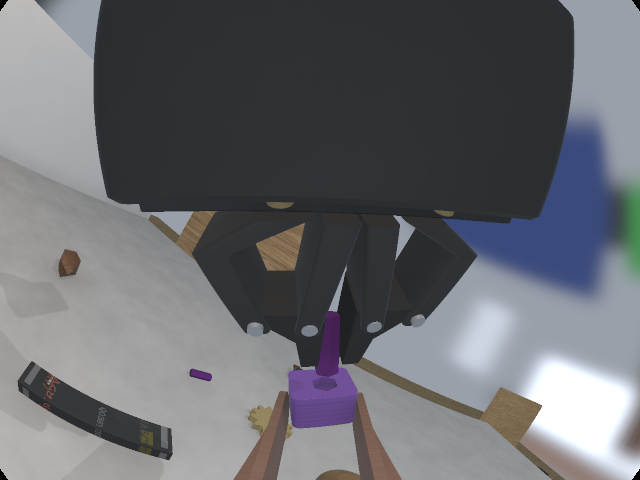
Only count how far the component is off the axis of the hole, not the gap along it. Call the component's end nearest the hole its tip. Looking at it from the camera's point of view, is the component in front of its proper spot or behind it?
front
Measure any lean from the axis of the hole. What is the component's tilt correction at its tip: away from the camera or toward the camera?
The tip needs 4.8° away from the camera.
